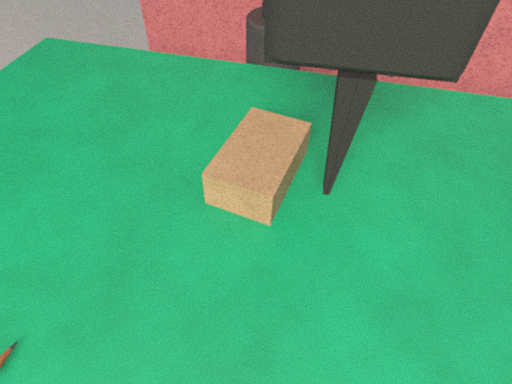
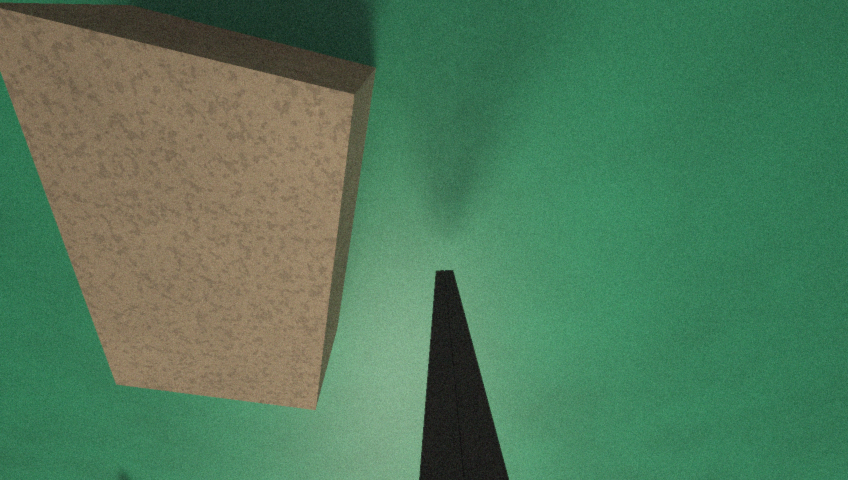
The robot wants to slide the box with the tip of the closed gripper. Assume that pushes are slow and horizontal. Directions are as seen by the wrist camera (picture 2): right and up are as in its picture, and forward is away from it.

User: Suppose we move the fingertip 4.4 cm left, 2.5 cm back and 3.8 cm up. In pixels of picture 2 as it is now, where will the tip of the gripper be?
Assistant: (275, 143)

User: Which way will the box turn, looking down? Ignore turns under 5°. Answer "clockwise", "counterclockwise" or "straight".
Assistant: counterclockwise

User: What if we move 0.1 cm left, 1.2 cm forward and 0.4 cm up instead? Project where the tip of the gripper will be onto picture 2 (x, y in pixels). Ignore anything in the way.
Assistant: (439, 269)

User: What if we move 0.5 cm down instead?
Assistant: (443, 298)

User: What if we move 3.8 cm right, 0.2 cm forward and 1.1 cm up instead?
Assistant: (559, 248)

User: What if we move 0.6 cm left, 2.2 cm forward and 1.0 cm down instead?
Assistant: (424, 303)

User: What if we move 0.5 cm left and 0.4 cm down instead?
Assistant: (427, 296)

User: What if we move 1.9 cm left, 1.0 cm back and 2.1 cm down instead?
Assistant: (380, 358)
